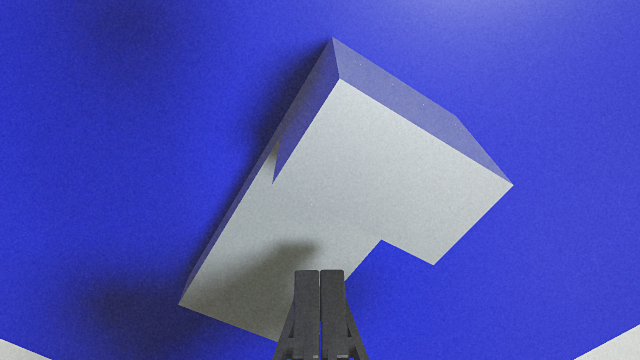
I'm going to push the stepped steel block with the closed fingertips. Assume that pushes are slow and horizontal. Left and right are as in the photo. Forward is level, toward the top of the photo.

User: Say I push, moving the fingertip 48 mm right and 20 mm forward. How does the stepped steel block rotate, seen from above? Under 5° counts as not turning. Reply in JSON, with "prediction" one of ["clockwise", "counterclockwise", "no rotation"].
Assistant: {"prediction": "counterclockwise"}
